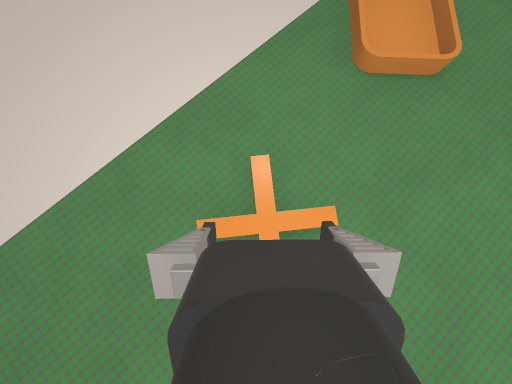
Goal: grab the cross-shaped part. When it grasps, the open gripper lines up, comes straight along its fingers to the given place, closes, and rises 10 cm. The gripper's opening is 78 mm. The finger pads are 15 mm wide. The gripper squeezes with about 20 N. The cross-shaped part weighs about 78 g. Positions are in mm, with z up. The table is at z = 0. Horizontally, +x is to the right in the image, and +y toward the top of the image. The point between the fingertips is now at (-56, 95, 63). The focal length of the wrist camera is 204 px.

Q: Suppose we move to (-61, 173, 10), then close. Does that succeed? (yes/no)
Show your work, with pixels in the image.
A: Open fingertips: (223, 158) and (295, 158)
Their height above the table: 10 mm
Way in: clear.
The fingers overlap it by 12 mm from their tips.
Width at the pads: 20 mm
Once gripped, the pads press on it head-on.
Weight: about 78 g
Center of mass: (267, 223)
The pads can hold that.
Answer: yes

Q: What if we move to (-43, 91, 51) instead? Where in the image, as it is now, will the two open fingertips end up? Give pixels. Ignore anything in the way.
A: (234, 237) and (332, 236)
